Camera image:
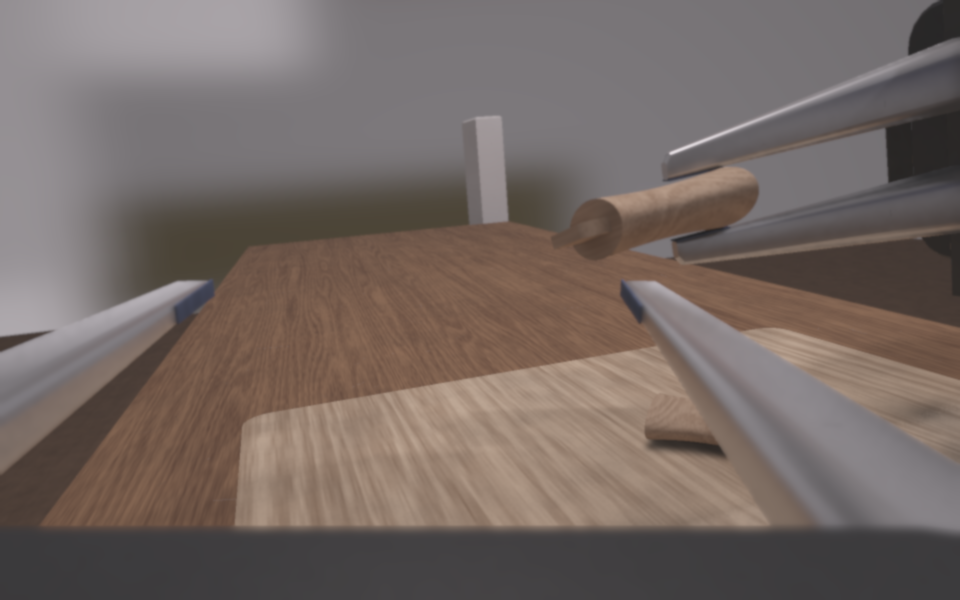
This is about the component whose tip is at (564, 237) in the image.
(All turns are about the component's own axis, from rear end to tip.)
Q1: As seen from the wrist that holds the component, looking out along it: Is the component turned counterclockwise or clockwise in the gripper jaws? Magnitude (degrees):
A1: clockwise, 14.3°
